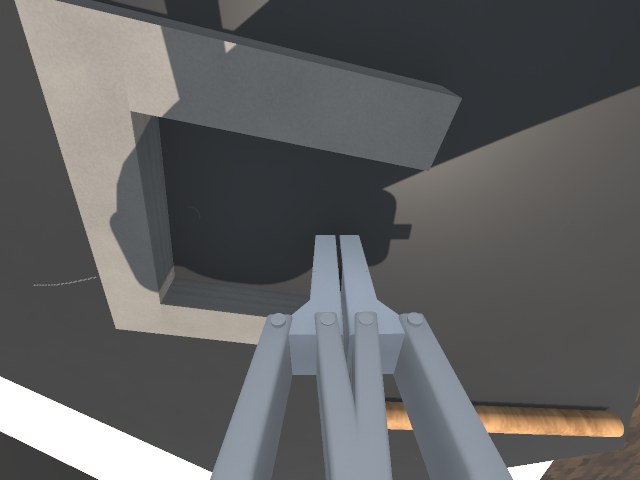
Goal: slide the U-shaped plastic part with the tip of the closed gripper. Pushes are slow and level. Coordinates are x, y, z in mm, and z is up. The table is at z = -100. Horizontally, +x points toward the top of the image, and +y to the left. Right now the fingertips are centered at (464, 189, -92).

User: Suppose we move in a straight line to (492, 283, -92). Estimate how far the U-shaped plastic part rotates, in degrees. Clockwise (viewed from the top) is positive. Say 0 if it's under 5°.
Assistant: 0
